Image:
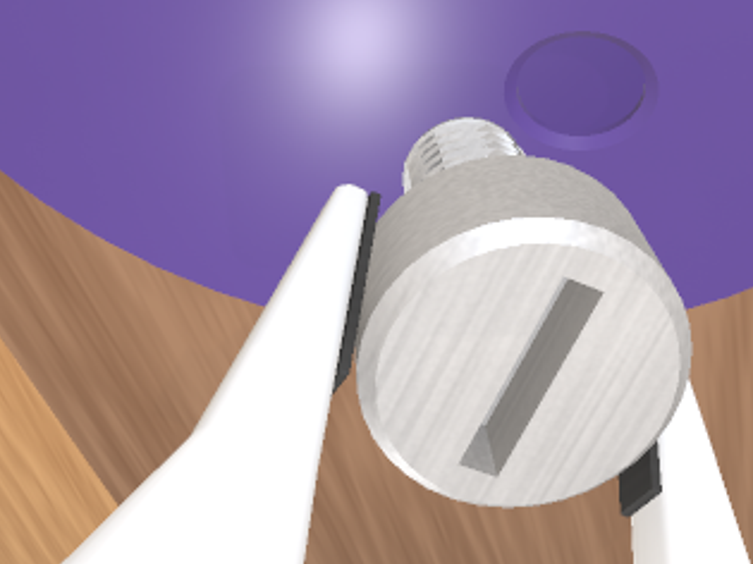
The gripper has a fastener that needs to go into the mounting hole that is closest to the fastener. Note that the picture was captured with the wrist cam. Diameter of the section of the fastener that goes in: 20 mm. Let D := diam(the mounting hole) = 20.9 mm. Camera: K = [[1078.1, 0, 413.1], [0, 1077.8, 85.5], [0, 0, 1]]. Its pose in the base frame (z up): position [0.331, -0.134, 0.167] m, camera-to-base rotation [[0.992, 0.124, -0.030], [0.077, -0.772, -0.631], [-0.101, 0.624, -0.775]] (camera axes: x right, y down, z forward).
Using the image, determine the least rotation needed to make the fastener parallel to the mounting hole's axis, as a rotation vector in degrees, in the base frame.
[20, -9, 0]
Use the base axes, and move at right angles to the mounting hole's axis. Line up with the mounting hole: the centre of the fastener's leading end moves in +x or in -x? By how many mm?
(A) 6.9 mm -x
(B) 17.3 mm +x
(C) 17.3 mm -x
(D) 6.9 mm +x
B
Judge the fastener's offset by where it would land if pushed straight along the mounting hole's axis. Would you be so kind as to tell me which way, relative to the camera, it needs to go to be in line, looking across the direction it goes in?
Toward the camera
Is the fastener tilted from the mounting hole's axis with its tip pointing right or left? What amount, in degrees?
11° left
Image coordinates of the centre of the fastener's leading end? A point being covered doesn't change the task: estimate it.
(464, 172)
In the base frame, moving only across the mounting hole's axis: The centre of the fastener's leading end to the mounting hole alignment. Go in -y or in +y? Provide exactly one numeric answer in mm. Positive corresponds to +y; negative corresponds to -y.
+8.6
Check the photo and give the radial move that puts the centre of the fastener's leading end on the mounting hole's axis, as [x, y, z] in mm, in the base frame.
[17.3, 8.6, 0.0]
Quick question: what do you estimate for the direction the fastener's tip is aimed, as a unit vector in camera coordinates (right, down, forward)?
[-0.08, -0.33, 0.94]
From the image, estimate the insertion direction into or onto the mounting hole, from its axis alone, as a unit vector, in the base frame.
[0.00, 0.00, -1.00]
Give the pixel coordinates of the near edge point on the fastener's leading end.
(461, 119)
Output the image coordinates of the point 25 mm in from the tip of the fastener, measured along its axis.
(487, 246)
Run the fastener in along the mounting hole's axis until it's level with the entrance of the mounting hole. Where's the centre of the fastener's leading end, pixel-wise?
(469, 120)
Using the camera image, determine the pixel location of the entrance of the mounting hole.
(580, 93)
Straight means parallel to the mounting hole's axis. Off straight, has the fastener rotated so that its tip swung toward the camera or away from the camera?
Away from the camera
